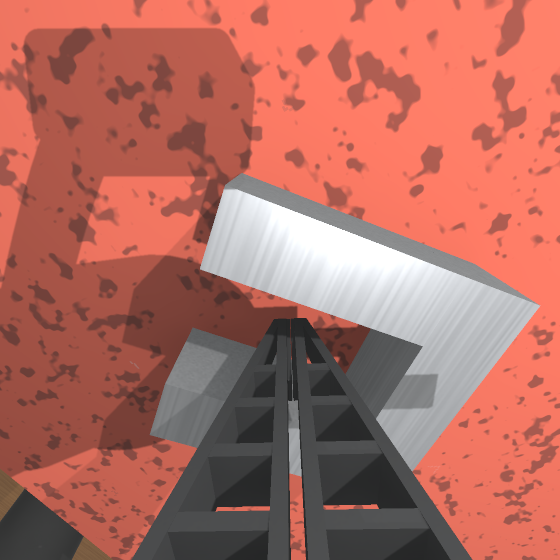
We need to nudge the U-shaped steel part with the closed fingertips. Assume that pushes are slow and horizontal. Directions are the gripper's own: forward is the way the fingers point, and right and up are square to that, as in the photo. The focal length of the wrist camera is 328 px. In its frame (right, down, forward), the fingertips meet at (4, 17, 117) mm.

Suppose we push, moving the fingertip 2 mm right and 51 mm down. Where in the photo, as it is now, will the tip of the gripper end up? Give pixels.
(298, 433)

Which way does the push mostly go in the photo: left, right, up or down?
down

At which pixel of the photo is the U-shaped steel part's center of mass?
(335, 350)

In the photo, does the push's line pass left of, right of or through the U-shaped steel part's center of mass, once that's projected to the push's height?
Left of it

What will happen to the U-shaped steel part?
It slides, and turns counterclockwise by about 25° (seen from above).

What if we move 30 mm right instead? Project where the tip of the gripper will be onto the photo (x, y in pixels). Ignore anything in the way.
(375, 324)

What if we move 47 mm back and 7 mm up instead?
(294, 410)
